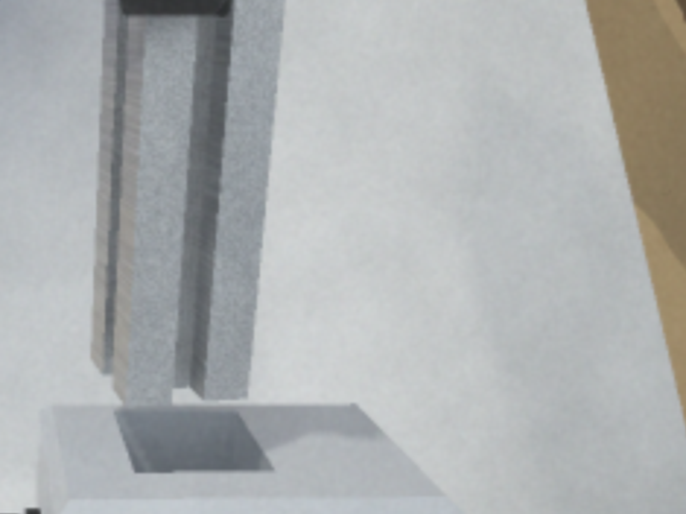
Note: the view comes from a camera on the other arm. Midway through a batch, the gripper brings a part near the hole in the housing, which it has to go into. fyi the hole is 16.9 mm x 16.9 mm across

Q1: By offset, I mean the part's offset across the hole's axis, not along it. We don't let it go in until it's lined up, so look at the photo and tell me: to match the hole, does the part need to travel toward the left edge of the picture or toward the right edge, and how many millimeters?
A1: Toward the right edge, 3.5 mm
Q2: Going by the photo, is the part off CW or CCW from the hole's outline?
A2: It's off 8.6° CCW.
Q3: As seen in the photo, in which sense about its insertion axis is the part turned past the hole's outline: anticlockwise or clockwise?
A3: anticlockwise
